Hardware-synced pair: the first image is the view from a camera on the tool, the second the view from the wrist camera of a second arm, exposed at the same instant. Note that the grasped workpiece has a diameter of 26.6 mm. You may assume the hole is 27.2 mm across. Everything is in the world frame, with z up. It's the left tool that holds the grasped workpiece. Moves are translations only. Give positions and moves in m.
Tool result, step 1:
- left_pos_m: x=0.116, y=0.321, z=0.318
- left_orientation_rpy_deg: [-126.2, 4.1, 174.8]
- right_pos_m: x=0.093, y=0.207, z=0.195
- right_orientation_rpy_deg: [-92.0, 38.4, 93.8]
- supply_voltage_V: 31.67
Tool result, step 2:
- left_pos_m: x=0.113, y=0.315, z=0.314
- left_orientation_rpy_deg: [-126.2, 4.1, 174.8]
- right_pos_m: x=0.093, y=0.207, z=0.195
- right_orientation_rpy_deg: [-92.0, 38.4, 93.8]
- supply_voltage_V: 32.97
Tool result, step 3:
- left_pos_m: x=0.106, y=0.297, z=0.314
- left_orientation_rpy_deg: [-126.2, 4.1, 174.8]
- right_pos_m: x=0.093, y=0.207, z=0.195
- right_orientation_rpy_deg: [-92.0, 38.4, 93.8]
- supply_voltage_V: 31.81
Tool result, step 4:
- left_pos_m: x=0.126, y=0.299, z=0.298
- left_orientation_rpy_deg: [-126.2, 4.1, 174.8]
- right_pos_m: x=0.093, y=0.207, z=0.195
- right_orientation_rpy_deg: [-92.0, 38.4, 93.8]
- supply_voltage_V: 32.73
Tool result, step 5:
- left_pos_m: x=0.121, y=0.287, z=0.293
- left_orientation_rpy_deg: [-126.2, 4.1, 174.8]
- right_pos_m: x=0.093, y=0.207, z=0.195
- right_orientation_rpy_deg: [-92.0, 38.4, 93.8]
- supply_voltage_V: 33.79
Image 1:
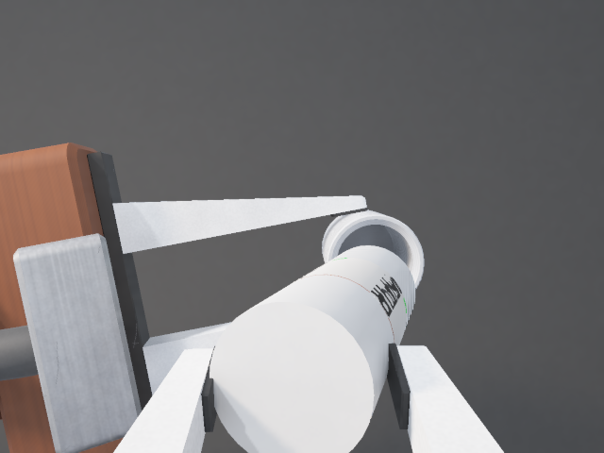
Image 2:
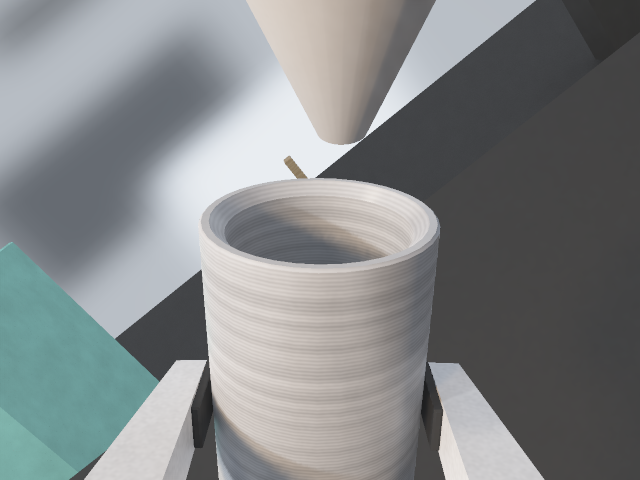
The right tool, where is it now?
x=0.093, y=0.207, z=0.195
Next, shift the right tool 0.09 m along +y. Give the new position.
x=0.093, y=0.297, z=0.195
